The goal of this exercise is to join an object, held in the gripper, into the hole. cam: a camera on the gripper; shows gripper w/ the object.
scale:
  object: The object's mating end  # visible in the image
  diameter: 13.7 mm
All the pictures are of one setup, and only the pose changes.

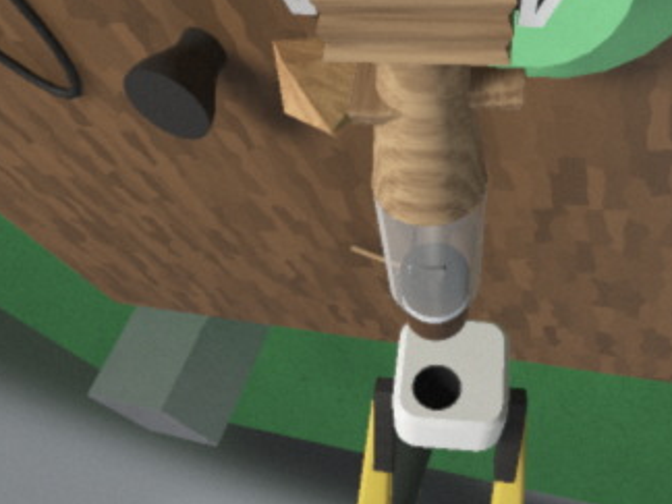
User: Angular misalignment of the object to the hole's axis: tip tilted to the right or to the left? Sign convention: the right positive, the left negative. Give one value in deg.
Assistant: 3
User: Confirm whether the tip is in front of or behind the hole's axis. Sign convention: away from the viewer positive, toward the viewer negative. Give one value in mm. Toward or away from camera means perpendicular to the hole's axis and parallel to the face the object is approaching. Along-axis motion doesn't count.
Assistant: -10
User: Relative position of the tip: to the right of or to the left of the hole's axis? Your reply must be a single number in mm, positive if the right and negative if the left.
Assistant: -1
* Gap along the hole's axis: 65 mm

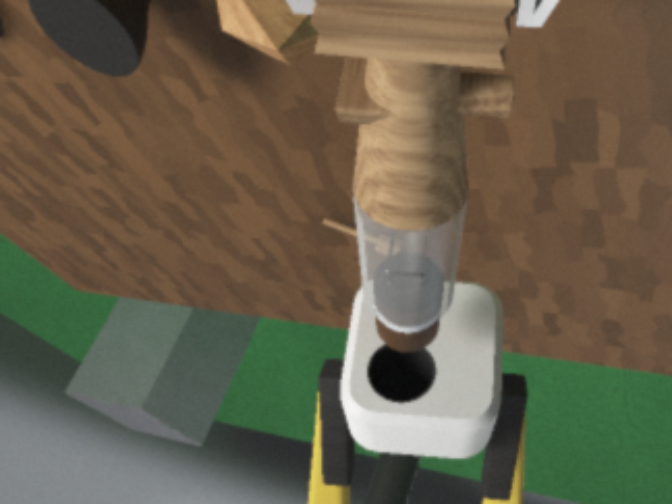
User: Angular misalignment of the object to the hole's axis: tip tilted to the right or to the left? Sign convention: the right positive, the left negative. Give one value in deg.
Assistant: -1
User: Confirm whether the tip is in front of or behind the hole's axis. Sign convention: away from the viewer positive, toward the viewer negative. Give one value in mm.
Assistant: 5
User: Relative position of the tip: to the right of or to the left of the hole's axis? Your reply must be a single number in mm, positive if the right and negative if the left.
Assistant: 2
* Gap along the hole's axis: 12 mm

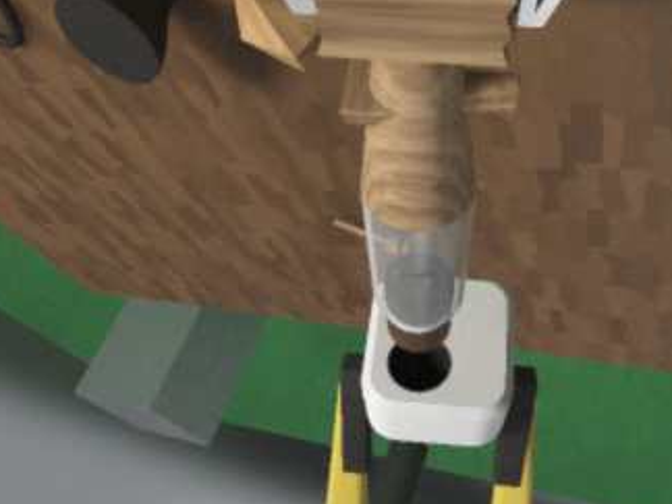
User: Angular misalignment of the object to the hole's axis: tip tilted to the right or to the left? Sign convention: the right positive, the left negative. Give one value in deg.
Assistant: 0
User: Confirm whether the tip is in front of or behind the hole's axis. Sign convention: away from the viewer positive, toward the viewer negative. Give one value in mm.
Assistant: 0
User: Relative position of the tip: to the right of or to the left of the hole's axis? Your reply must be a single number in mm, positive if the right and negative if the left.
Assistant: 0
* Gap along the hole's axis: 19 mm

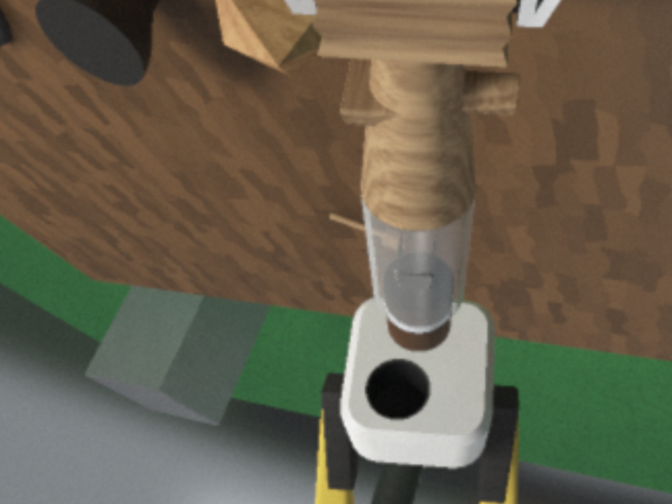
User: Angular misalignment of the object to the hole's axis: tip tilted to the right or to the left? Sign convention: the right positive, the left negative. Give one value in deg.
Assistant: -1
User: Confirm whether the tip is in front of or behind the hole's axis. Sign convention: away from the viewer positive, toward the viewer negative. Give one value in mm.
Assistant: 6
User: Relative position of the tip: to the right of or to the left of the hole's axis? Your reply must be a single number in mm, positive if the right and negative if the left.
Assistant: 6
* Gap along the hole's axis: 21 mm
